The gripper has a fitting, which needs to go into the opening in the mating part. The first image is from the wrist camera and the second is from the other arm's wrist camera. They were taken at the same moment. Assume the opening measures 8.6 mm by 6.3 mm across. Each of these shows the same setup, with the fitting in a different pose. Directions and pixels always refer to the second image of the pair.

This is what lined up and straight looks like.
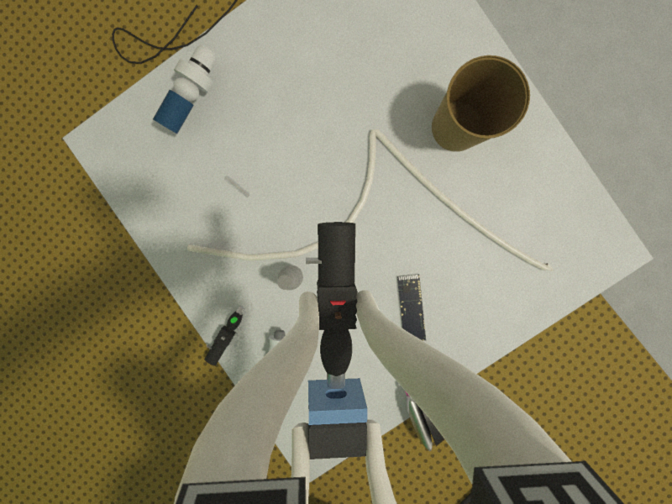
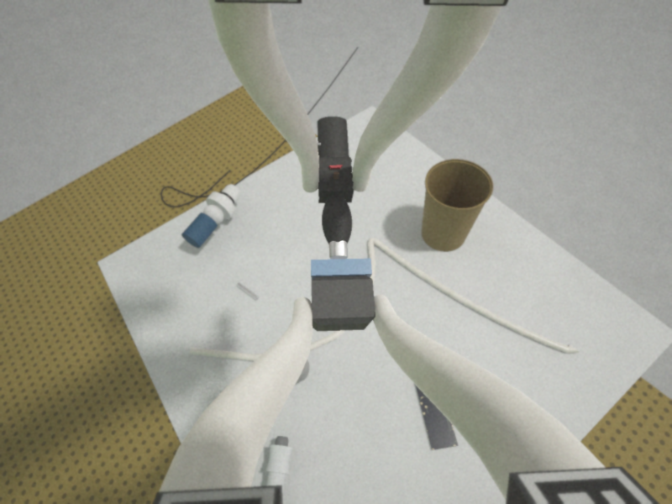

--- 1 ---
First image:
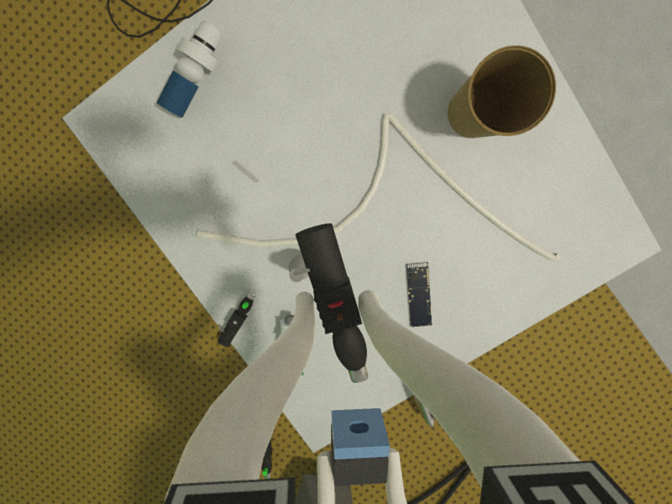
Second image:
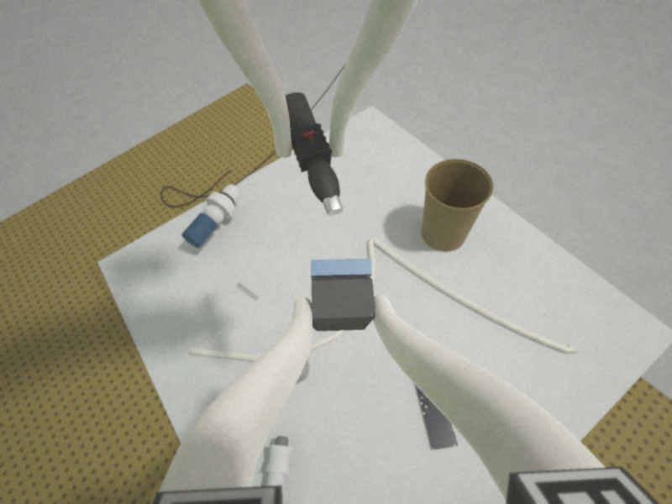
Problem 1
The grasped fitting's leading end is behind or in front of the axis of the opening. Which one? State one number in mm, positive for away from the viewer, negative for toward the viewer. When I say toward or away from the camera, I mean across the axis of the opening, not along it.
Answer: +1.5
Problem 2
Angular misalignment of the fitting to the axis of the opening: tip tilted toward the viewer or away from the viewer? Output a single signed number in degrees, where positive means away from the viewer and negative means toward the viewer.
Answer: -3
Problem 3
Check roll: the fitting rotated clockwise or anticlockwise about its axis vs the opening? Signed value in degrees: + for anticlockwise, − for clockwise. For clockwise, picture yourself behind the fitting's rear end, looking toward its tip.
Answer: 0
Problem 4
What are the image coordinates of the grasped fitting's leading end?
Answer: (335, 211)
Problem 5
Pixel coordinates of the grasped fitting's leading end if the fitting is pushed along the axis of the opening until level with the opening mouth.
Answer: (338, 268)

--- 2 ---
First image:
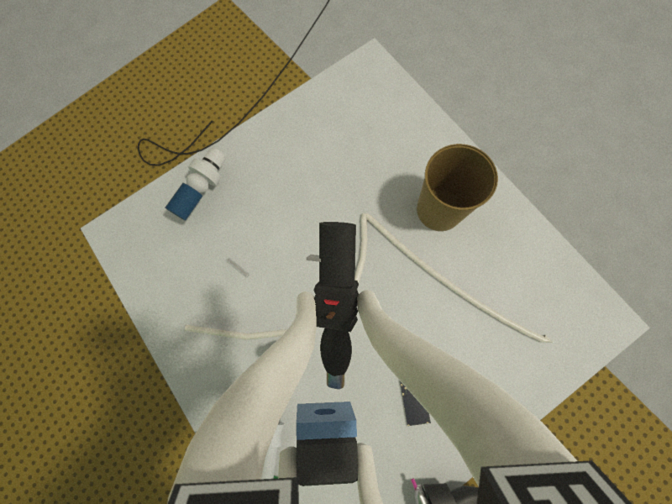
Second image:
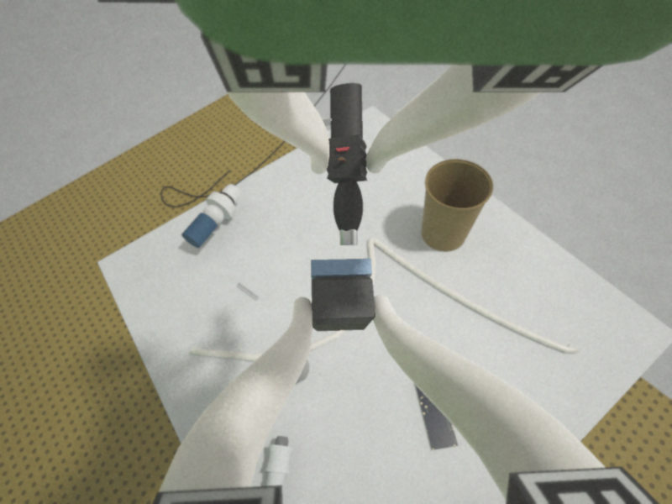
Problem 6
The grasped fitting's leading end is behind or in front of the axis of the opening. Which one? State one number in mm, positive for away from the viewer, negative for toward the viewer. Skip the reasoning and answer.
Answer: +2.0
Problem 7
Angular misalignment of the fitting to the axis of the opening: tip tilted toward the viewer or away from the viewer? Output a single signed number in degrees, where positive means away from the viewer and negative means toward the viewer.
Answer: +17
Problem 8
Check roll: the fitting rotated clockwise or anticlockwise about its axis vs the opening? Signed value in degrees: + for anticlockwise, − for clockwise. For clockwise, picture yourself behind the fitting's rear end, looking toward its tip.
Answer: -22
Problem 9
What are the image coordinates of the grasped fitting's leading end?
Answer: (348, 245)
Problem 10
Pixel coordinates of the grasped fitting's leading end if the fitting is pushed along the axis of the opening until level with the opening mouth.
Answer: (350, 268)

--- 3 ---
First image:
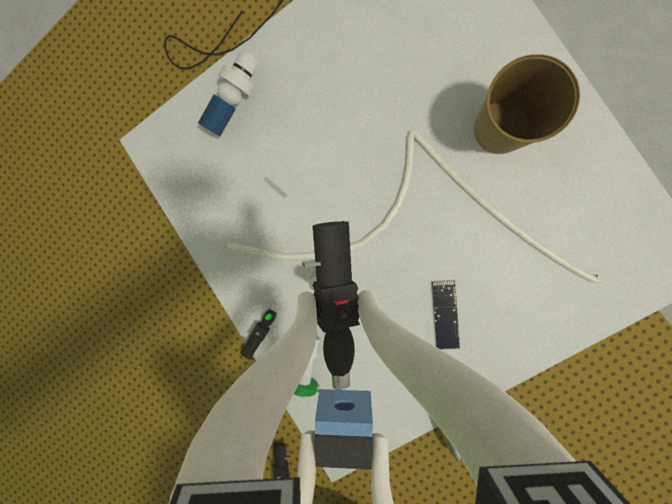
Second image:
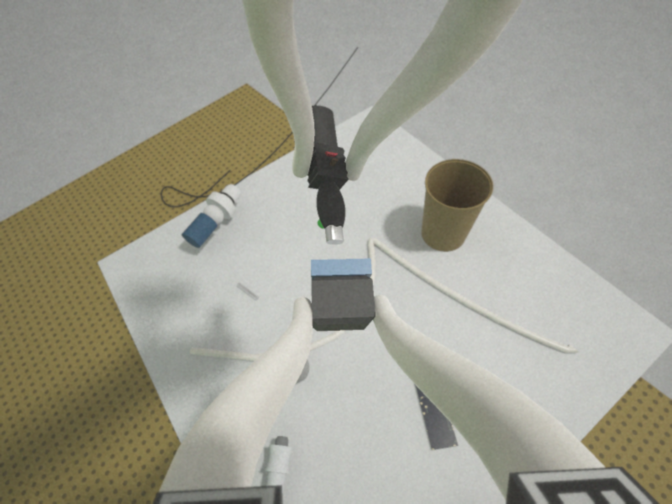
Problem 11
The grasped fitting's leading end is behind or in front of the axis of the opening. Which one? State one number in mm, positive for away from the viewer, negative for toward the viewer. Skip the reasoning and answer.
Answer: -1.4
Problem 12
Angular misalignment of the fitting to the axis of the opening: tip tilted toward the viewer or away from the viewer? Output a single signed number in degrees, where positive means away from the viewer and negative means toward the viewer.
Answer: -1
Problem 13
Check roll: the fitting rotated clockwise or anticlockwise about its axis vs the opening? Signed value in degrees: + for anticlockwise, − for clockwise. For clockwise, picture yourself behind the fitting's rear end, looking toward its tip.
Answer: +22
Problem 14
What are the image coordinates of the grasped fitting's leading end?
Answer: (335, 242)
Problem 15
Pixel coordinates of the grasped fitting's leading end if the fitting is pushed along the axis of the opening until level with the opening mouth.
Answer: (336, 266)
